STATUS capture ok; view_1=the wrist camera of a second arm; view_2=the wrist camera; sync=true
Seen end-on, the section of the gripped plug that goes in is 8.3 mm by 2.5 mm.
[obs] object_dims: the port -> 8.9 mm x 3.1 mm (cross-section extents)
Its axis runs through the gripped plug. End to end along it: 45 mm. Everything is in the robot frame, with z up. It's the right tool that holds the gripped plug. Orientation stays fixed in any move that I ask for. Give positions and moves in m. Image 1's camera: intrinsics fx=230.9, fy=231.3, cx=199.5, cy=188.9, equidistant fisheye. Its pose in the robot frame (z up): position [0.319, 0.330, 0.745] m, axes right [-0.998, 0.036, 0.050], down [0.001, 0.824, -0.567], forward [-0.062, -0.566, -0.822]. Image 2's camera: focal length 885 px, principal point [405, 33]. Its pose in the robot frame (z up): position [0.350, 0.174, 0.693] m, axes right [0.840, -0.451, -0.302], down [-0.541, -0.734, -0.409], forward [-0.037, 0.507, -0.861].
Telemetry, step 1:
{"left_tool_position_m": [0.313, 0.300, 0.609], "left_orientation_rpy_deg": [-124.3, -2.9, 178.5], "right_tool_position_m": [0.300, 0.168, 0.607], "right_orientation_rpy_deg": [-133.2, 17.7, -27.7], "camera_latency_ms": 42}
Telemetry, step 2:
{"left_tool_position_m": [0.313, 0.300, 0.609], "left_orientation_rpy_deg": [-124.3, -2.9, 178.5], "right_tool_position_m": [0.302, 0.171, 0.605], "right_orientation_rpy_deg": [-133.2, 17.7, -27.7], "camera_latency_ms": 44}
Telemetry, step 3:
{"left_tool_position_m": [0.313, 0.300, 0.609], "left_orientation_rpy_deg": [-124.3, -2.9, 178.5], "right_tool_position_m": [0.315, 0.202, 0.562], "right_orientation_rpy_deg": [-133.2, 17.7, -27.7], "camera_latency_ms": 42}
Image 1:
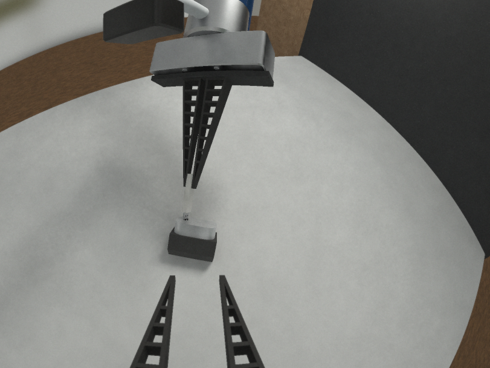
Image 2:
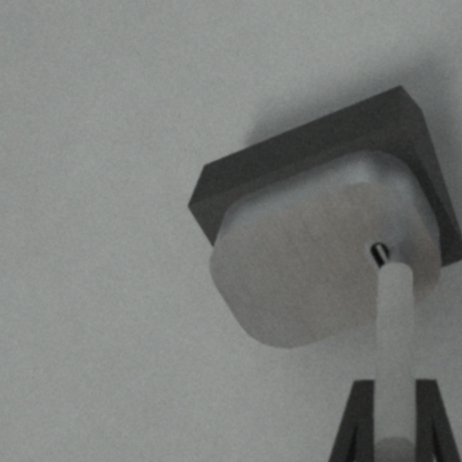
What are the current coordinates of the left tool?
[0.313, 0.300, 0.609]

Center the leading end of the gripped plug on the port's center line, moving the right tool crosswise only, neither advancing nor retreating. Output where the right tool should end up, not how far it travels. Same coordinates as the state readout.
[0.314, 0.203, 0.563]

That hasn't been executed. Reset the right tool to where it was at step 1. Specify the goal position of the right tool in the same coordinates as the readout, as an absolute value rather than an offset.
[0.300, 0.168, 0.607]
